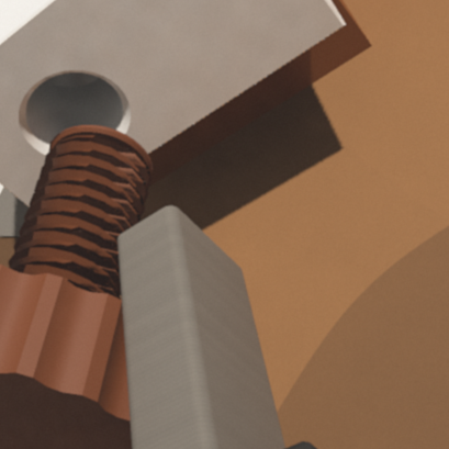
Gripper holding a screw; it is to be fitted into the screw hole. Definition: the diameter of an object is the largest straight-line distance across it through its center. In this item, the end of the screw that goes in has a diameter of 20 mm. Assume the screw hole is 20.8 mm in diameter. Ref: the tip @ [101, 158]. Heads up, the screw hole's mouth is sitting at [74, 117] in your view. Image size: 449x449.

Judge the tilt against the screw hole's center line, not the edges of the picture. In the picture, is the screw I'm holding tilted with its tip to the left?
No

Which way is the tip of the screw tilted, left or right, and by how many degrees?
Right, 17 degrees

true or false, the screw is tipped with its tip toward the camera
true

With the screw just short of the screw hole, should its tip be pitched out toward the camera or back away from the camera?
Back away from the camera

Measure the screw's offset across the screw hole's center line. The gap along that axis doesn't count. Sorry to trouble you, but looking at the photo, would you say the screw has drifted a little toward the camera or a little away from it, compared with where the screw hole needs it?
toward

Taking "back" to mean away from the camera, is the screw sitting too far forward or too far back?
too far forward

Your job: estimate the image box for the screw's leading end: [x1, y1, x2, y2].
[54, 125, 149, 188]

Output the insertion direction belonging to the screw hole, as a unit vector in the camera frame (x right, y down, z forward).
[-0.01, -0.64, 0.77]

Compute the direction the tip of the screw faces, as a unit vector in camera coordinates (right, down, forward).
[0.26, -0.77, 0.59]

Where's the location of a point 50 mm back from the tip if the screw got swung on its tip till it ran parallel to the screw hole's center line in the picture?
[122, 392]

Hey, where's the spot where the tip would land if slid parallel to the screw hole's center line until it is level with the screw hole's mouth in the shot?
[95, 94]
